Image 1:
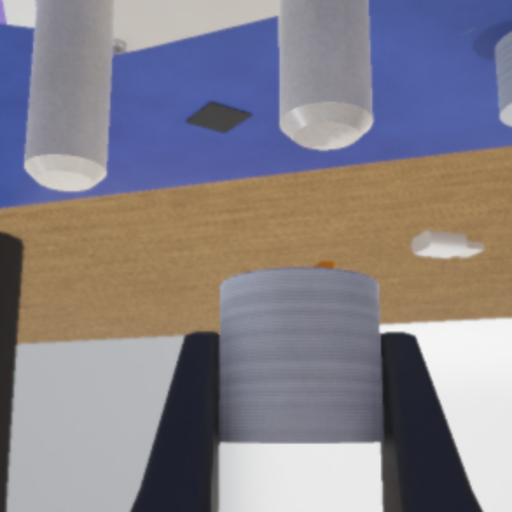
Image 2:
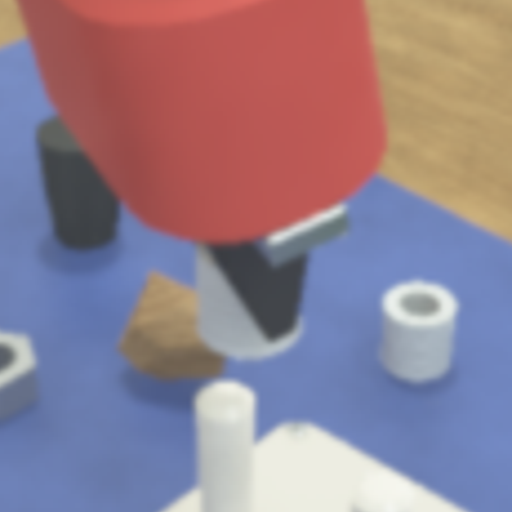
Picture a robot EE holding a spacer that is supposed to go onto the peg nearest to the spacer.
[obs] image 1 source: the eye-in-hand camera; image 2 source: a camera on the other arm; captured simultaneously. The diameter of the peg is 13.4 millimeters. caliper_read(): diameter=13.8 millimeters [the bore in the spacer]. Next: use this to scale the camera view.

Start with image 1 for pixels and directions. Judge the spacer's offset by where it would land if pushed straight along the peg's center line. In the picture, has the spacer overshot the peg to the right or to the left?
It has overshot to the left.

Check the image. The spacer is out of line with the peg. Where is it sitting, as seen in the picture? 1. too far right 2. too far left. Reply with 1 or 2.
2

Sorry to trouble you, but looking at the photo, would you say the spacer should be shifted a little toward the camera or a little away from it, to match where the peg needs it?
toward

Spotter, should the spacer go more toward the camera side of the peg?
Yes
